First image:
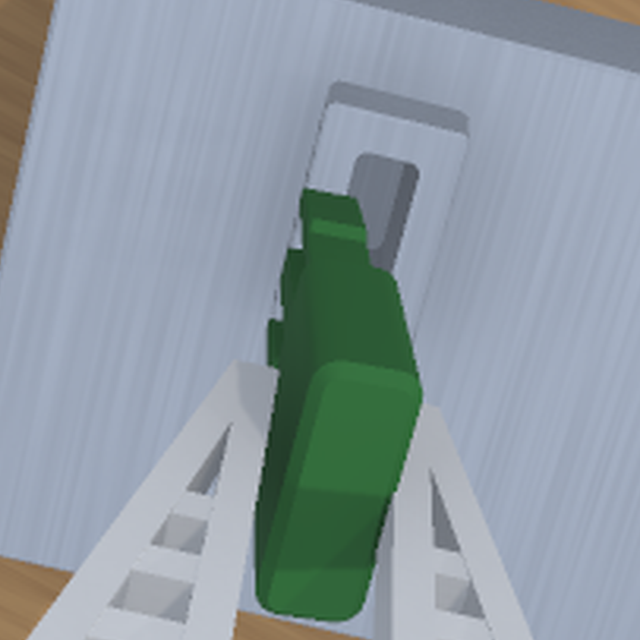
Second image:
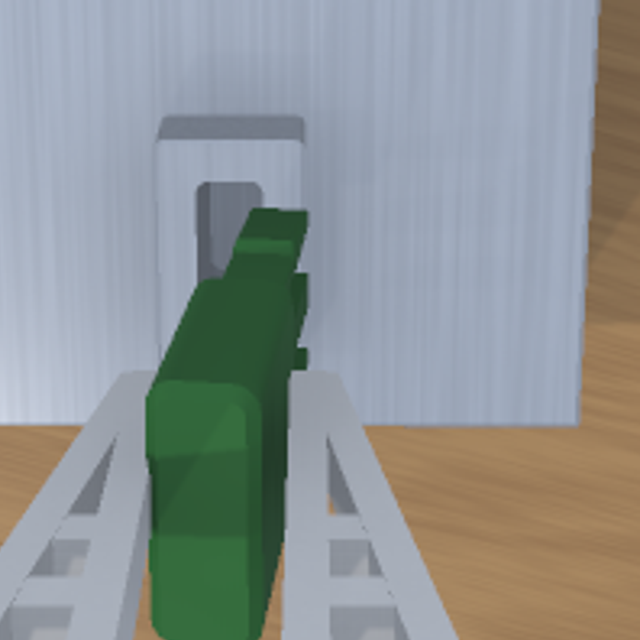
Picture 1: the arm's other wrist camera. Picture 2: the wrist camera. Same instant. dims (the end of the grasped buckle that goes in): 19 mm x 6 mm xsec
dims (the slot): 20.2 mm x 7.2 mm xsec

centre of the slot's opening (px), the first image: x=367, y=241
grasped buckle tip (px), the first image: x=311, y=266
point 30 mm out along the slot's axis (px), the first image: x=357, y=373
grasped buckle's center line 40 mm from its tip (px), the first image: x=337, y=486
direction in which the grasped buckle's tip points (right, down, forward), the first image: [-0.12, -0.26, 0.96]
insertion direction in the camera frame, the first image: [0.00, -0.23, 0.97]
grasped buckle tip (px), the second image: x=280, y=286
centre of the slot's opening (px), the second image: x=230, y=269
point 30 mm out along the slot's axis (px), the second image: x=212, y=413
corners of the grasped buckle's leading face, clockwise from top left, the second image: x=250, y=207, x=308, y=210, x=308, y=364, x=252, y=360
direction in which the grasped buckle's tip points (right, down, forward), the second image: [0.12, -0.23, 0.97]
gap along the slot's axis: 6.9 mm
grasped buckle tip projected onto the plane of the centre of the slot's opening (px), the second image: x=281, y=258
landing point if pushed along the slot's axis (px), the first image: x=315, y=240
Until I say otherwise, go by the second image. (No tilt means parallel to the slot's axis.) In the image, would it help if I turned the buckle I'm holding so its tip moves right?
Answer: No
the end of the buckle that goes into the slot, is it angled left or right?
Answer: right
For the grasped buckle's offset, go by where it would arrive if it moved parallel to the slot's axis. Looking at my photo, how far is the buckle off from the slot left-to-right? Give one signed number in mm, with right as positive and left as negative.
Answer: +5.4 mm
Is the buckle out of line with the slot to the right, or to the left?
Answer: right
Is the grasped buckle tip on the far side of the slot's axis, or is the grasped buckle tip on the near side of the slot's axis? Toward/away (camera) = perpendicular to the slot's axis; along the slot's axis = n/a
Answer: near side
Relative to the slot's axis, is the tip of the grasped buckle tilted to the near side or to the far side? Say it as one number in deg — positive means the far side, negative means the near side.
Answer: -1
